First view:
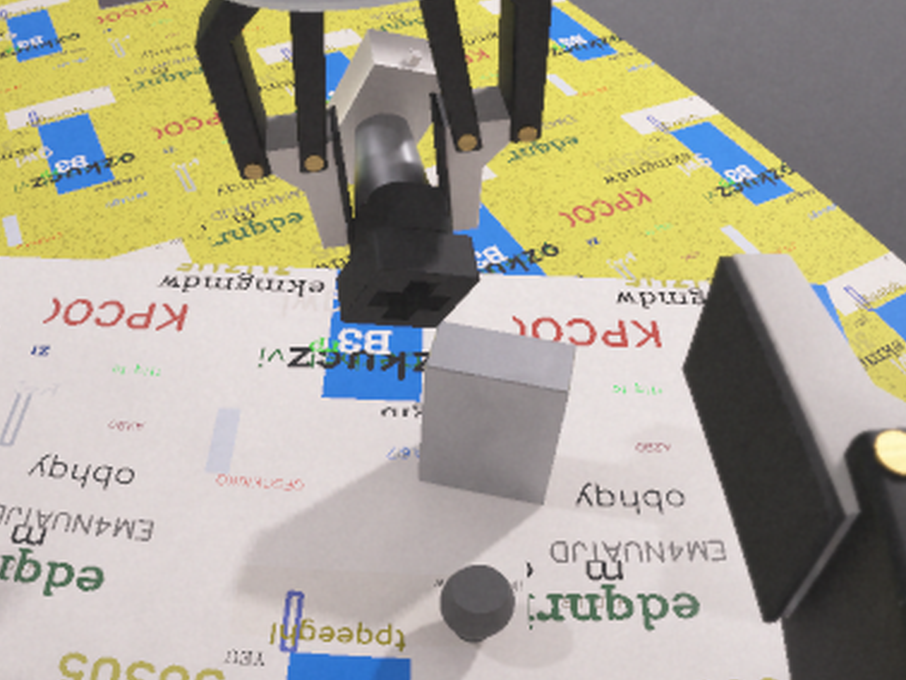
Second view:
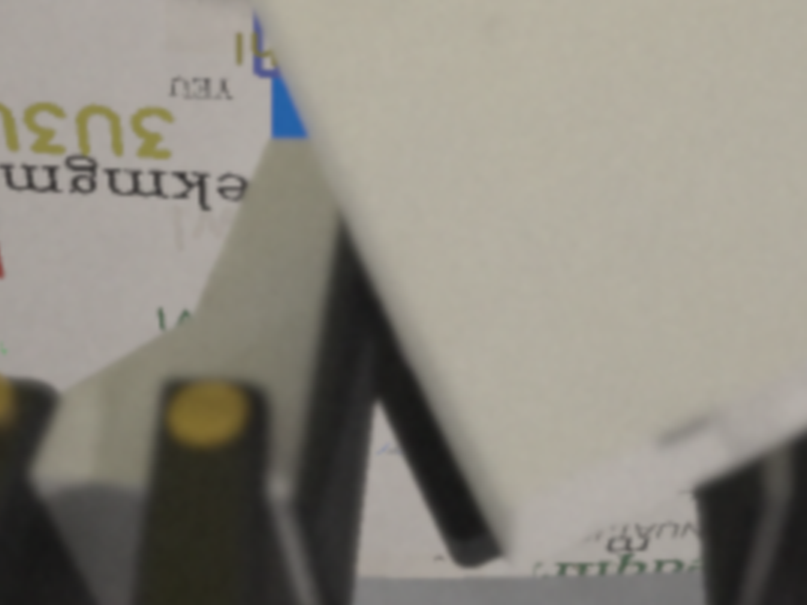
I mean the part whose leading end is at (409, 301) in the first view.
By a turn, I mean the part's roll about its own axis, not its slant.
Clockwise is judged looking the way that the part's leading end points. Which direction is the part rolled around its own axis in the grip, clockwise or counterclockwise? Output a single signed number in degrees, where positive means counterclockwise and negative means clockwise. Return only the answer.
26
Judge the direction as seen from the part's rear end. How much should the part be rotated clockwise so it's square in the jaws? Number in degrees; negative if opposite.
26
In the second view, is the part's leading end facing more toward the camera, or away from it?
away
